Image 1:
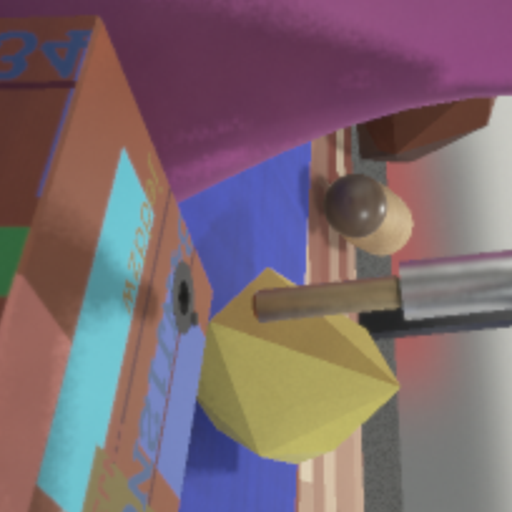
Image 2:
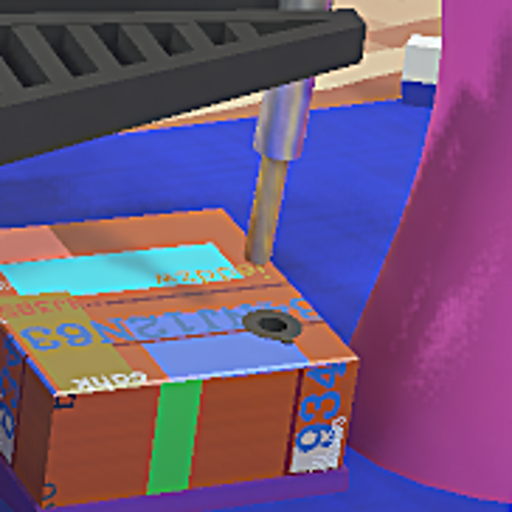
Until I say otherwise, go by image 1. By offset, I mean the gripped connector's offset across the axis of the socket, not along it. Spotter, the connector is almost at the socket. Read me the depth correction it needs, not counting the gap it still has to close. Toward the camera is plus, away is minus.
-4 mm

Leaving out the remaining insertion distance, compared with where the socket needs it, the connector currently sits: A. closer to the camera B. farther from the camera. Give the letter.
A

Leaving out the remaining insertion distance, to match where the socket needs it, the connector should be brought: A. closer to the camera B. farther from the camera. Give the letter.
B

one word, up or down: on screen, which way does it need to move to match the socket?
up

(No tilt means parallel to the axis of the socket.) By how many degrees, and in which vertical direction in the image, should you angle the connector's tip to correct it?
5° up
